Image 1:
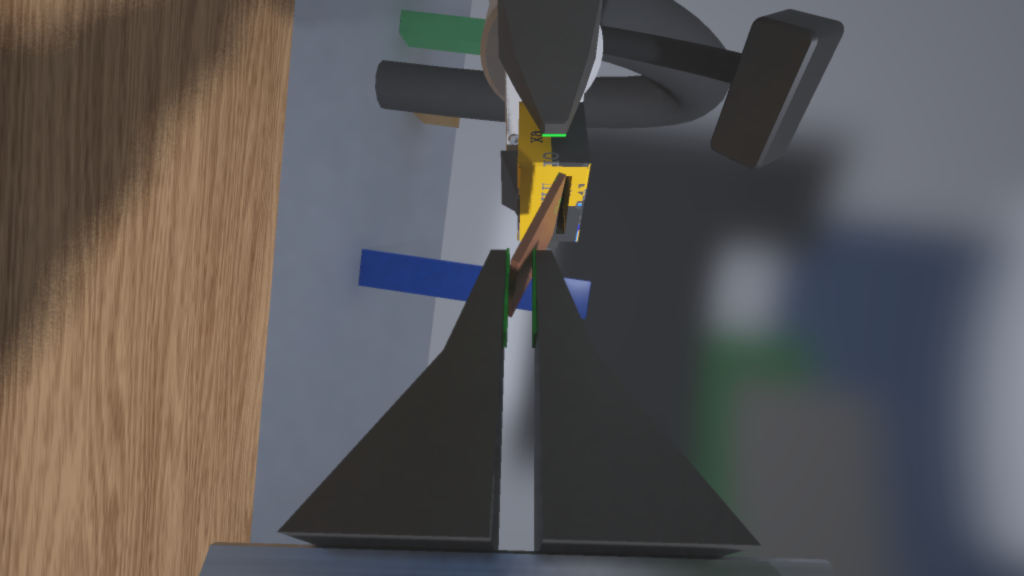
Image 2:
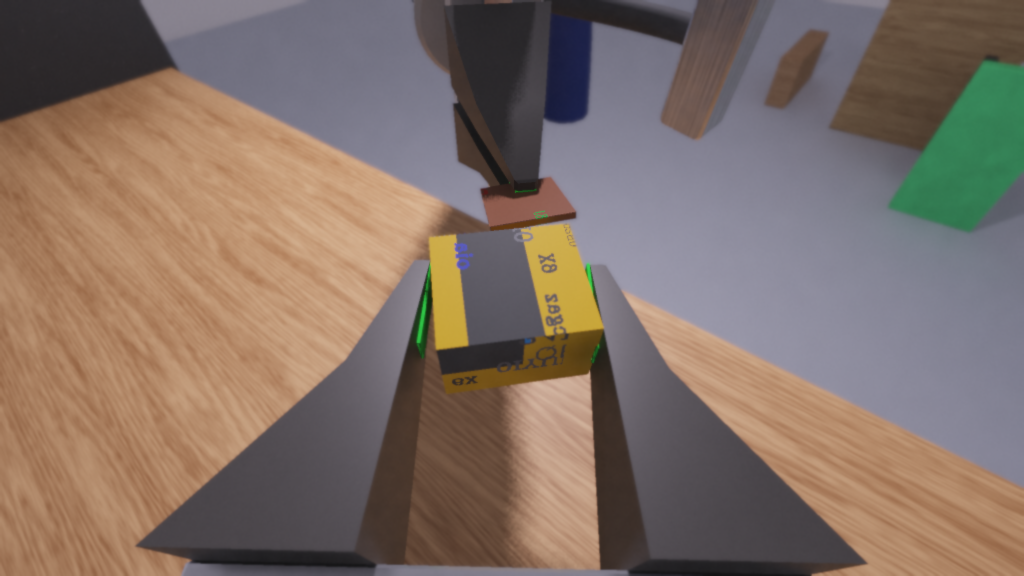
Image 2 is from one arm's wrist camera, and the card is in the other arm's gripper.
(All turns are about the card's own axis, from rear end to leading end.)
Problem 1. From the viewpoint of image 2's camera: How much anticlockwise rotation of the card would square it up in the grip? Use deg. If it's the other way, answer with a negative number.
-5

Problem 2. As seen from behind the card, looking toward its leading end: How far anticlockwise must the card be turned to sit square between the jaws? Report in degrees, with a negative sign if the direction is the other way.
5

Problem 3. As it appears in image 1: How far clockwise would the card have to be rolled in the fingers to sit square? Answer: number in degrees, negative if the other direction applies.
-5
